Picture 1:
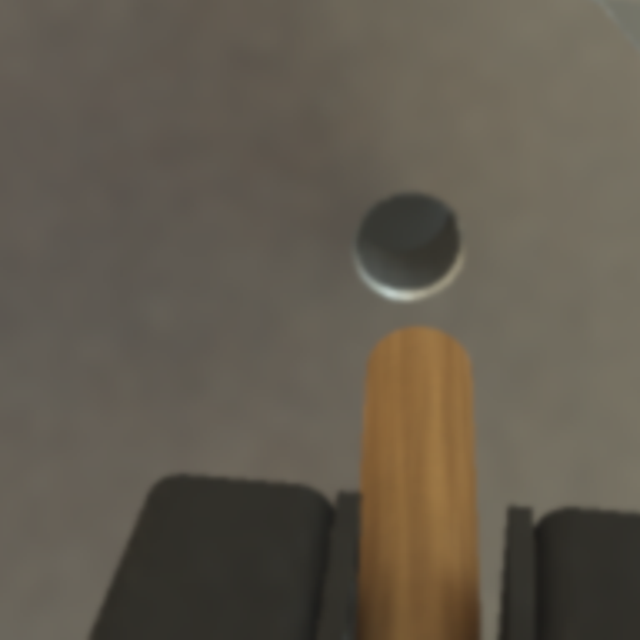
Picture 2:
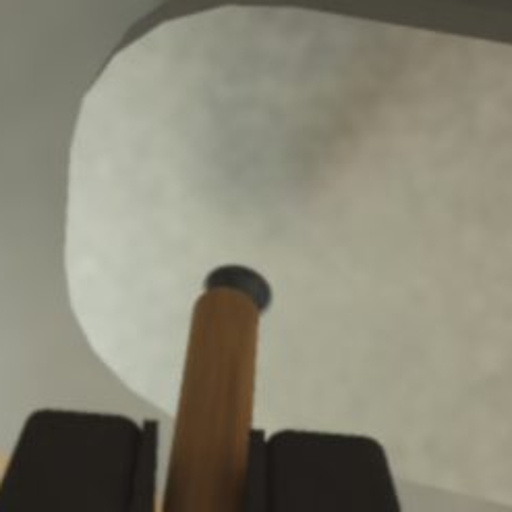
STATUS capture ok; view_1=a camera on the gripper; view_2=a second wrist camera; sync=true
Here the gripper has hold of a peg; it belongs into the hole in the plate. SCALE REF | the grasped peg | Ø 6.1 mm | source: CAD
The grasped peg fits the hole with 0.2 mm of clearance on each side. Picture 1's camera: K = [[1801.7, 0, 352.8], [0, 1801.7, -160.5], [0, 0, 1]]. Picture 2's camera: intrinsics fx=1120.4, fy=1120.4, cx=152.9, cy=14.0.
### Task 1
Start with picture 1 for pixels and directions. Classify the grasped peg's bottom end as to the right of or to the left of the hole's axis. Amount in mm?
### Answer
1 mm left
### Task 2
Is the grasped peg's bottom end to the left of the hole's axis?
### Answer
yes
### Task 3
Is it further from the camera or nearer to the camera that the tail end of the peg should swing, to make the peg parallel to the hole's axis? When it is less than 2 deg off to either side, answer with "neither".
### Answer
nearer
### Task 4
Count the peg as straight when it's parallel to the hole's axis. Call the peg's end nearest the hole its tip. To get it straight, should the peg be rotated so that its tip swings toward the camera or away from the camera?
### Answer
Away from the camera
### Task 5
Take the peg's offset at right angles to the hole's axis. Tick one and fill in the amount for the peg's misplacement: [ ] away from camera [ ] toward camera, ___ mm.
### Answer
Away from camera, 4 mm
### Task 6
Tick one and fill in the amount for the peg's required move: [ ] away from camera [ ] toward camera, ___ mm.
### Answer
Toward camera, 4 mm
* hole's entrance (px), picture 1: (409, 245)
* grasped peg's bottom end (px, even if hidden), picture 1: (419, 366)
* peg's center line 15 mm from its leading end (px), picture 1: (417, 541)
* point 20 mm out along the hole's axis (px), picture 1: (446, 413)
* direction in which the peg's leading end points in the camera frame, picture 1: [0.04, -0.30, 0.95]
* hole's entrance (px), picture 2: (237, 293)
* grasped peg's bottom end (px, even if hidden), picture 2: (225, 311)
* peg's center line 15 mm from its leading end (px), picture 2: (213, 425)
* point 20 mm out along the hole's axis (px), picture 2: (198, 450)
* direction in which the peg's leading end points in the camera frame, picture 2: [0.13, -0.35, 0.93]
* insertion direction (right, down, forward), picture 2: [0.23, -0.44, 0.87]
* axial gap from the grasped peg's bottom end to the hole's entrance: 7 mm
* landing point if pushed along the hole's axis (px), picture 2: (239, 260)
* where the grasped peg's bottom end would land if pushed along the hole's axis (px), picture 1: (407, 307)
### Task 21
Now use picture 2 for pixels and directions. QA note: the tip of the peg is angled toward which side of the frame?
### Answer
Left
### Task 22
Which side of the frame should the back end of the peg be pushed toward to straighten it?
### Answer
Left
